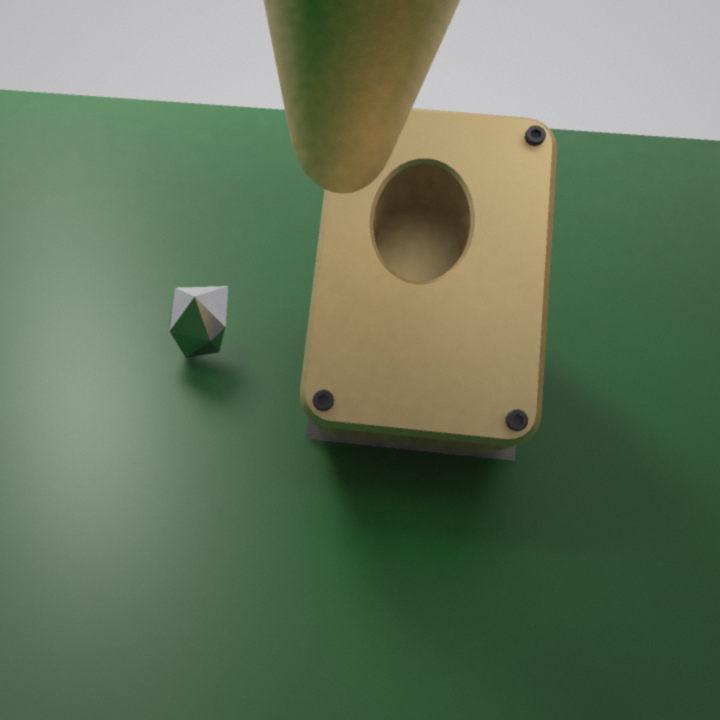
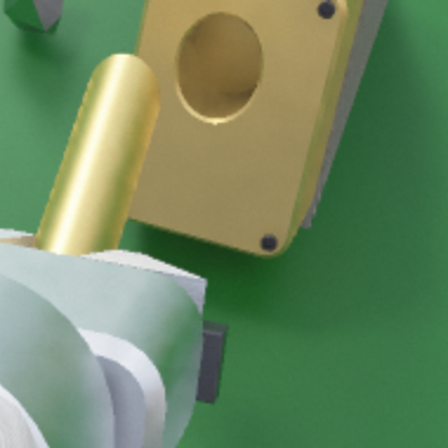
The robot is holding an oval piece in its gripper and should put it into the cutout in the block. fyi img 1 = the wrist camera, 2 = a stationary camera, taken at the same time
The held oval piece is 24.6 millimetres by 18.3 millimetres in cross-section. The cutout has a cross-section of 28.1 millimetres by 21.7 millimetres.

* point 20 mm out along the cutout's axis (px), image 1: (428, 181)
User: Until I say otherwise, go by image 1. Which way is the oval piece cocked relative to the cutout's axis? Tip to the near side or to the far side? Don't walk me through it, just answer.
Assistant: far side
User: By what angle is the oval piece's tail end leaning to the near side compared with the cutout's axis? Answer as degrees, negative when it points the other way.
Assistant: +14
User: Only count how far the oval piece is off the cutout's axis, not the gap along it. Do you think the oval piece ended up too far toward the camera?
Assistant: No
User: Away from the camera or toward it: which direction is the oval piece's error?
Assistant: Away from the camera.
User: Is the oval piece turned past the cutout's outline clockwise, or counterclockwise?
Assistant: counterclockwise
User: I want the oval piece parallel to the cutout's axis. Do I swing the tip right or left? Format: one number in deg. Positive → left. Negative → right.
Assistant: -5
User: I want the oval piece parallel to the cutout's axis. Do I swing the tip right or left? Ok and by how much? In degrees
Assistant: 5 degrees right
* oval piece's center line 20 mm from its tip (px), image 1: (347, 81)
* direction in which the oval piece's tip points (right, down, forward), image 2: [0.20, -0.67, 0.72]
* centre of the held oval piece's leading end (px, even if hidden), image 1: (343, 120)
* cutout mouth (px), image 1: (422, 220)
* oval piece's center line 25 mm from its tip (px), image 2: (106, 150)
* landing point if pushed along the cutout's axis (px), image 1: (351, 211)
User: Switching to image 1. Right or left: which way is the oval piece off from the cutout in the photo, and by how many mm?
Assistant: Left, 15.8 mm
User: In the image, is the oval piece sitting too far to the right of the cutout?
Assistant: No
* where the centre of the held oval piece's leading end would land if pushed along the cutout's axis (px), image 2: (160, 50)
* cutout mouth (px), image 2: (218, 68)
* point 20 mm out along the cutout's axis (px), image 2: (202, 91)
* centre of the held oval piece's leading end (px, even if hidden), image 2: (124, 94)
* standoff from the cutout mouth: 39.0 mm
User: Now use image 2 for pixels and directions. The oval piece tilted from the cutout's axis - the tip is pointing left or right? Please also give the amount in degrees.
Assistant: 3 degrees left
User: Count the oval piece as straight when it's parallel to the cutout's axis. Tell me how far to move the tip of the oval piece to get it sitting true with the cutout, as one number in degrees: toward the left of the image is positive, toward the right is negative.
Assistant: -3°
